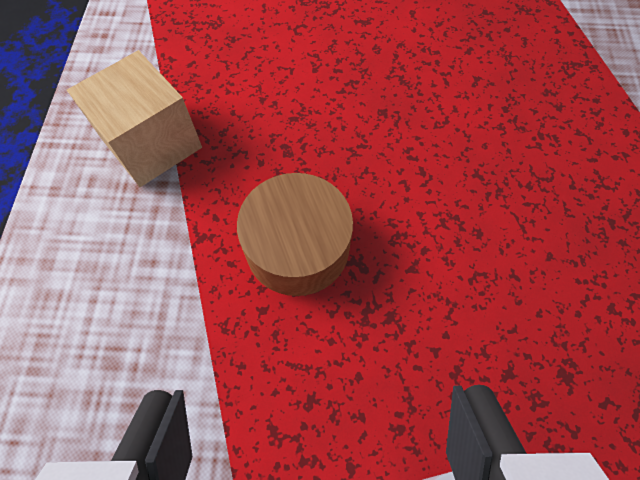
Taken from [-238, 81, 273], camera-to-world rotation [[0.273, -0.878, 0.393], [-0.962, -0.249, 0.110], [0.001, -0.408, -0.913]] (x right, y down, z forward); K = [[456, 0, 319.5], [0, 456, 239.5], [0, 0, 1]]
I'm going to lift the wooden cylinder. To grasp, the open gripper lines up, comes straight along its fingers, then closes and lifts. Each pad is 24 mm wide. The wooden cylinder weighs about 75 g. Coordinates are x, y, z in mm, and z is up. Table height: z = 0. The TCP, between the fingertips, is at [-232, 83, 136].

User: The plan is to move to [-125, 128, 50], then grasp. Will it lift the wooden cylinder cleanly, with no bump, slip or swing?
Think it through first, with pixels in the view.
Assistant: Open fingertips: [226, 205] and [358, 204]
Their height above the table: 50 mm
Way in: clear.
Between the pads: nothing. They close 9 mm to the side of it.
Answer: No.
